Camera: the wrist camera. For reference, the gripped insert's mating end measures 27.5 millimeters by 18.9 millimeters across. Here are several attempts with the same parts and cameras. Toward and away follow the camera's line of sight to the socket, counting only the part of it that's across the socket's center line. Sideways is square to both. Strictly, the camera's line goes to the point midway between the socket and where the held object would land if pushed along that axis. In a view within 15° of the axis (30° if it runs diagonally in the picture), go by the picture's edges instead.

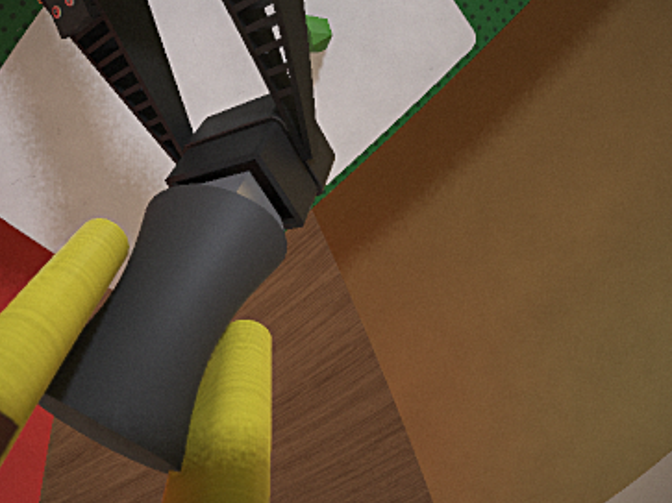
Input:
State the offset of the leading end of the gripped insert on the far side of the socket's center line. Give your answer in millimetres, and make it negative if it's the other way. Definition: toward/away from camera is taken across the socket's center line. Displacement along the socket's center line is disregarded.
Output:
+0.3

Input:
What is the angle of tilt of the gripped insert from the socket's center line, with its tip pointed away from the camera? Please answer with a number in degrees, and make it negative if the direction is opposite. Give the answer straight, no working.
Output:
+1

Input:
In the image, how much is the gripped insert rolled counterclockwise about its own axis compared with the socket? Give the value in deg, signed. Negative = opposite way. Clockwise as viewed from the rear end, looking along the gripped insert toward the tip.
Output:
0

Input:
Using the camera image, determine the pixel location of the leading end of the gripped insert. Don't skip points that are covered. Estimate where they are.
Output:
x=230, y=202

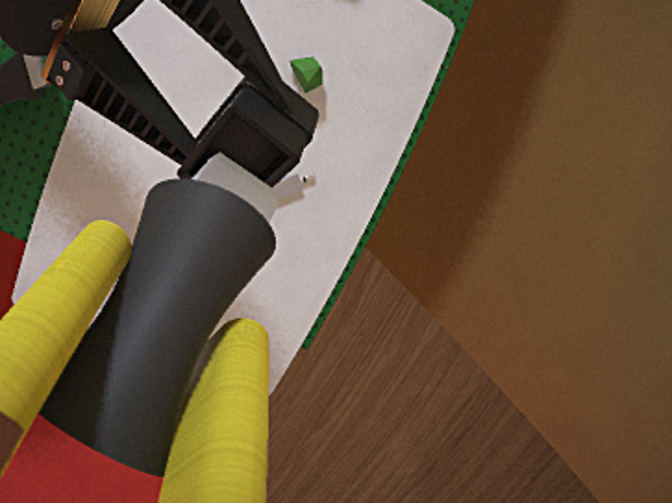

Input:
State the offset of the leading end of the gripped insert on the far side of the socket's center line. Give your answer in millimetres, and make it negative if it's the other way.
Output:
-7.6

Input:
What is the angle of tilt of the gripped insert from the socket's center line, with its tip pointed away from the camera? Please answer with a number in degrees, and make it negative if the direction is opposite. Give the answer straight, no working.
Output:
-19

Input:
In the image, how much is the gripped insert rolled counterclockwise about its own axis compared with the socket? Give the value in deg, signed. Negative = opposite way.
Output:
+1

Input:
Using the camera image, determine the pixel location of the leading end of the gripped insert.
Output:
x=228, y=189

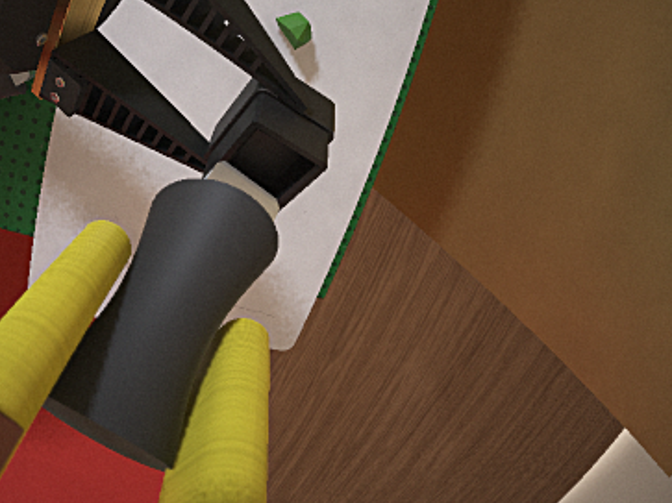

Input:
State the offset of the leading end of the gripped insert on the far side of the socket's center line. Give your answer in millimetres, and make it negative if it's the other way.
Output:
-2.3

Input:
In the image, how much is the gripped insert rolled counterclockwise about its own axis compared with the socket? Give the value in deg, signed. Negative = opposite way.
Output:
+1

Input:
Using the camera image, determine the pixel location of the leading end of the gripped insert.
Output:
x=229, y=201

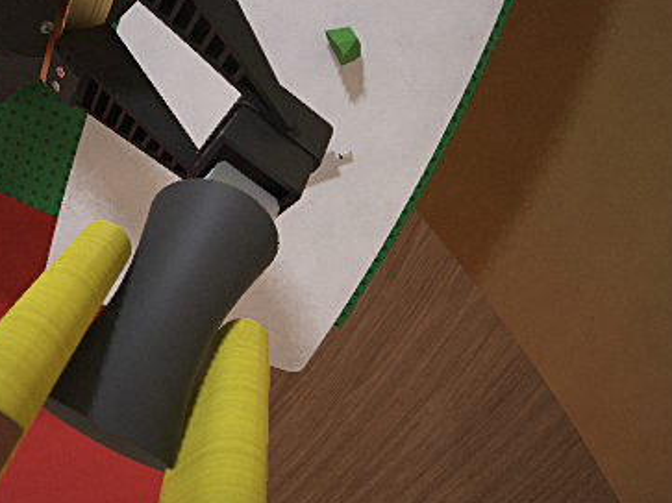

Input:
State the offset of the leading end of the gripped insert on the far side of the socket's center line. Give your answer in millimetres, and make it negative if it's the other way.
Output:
0.0

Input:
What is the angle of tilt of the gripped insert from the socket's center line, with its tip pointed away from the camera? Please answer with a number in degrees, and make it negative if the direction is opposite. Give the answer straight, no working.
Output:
0

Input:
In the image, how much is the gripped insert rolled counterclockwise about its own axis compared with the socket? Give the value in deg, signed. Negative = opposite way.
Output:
0

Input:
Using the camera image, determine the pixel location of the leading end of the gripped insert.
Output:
x=229, y=201

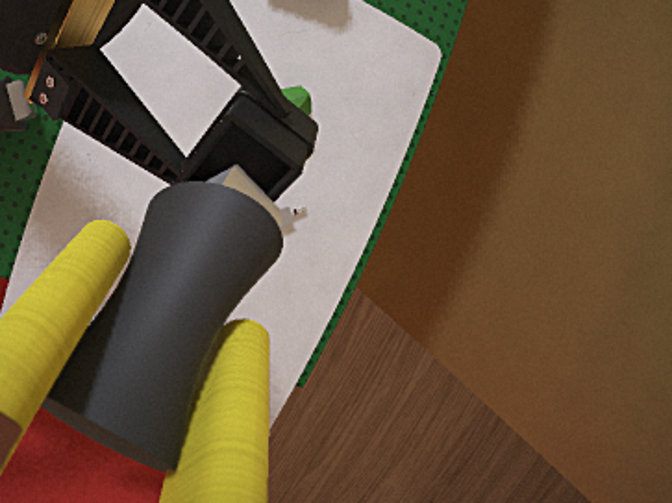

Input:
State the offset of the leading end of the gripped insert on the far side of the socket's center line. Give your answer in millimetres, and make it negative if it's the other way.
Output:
+1.7

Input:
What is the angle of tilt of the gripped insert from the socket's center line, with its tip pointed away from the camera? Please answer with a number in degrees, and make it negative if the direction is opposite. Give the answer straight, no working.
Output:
-15

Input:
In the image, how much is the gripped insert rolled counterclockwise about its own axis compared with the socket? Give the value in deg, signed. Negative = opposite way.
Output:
-13

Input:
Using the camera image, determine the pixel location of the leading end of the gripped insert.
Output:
x=228, y=200

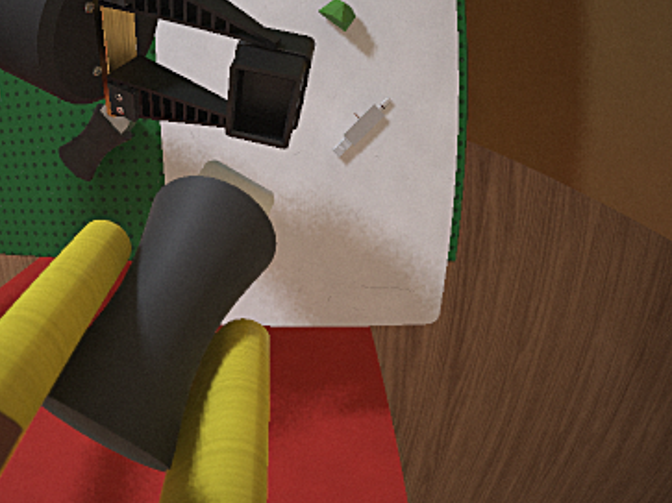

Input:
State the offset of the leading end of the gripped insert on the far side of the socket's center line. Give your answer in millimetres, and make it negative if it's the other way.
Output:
-8.5

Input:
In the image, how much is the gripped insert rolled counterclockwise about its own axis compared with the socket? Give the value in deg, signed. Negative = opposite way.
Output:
-16

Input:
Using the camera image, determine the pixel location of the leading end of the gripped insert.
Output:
x=229, y=201

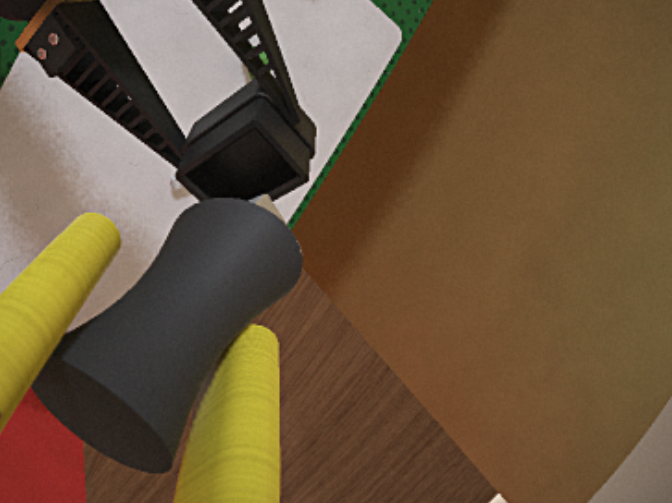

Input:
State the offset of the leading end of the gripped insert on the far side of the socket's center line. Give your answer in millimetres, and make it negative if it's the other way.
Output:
+5.9

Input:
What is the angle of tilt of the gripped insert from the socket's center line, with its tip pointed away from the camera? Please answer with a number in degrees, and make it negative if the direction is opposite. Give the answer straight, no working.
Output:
+4

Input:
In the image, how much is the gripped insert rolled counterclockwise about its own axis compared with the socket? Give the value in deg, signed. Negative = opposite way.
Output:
-1

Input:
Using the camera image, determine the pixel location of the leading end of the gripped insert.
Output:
x=251, y=231

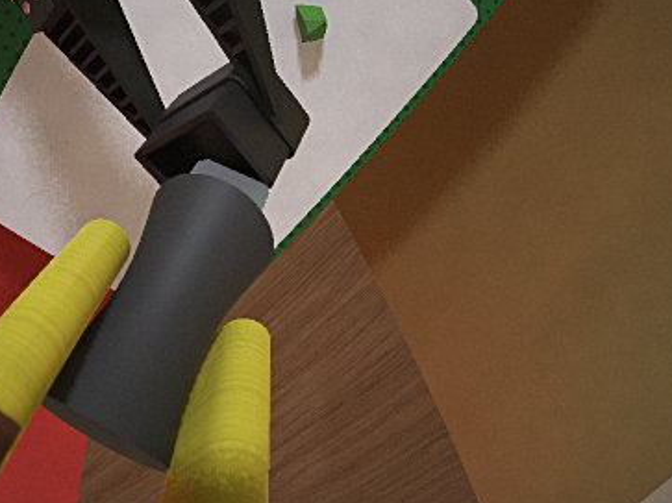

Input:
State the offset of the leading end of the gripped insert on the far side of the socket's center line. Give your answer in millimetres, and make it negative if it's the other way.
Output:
+4.4

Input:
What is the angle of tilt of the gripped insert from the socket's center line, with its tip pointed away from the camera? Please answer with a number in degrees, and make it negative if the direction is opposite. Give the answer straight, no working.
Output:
0

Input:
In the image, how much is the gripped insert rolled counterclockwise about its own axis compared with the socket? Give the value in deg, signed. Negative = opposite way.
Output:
+37

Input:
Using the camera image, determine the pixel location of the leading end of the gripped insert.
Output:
x=229, y=201
